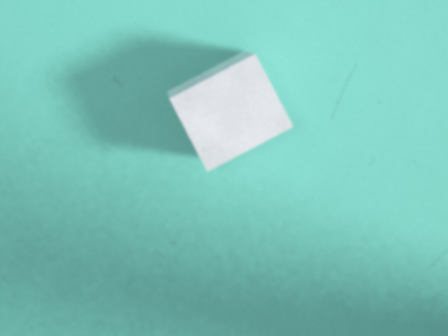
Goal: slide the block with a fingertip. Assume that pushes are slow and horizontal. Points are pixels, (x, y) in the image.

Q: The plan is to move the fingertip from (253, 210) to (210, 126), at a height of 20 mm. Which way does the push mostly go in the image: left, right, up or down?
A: up

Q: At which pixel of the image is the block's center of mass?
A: (227, 108)

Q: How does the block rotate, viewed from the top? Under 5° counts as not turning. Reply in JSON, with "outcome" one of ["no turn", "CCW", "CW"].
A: {"outcome": "CW"}
